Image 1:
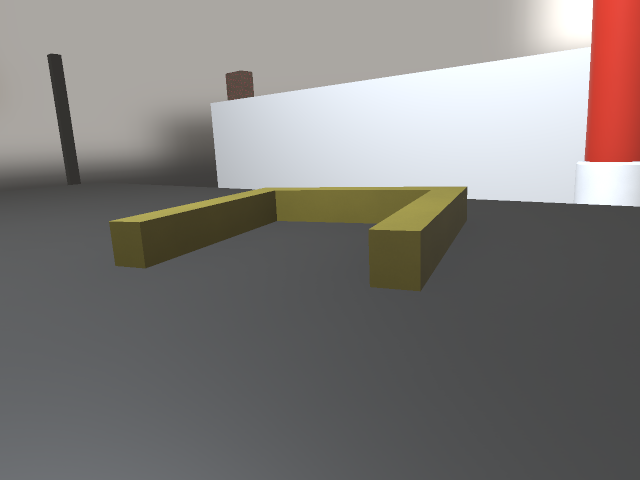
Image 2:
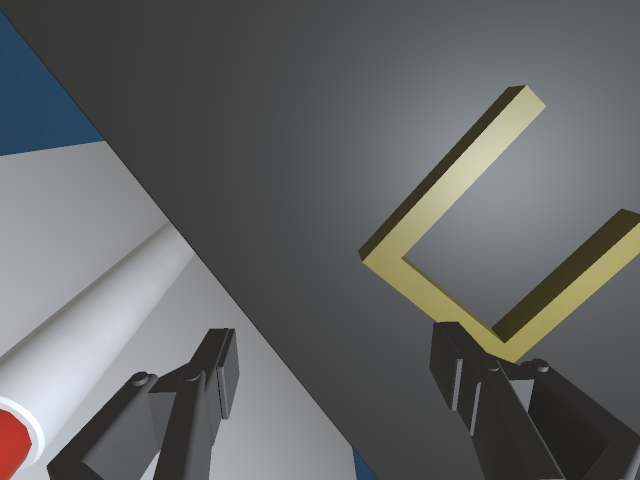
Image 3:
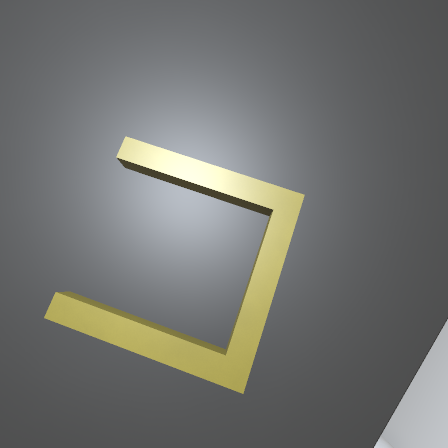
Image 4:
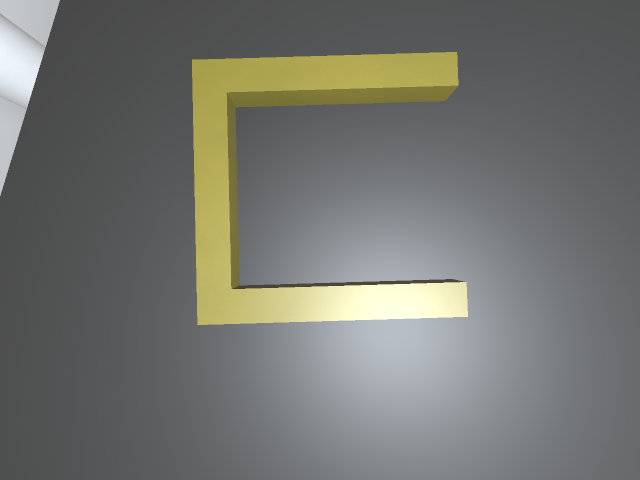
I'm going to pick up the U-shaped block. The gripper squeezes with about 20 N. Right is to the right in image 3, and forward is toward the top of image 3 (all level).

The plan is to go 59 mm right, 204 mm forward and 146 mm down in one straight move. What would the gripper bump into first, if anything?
Nothing
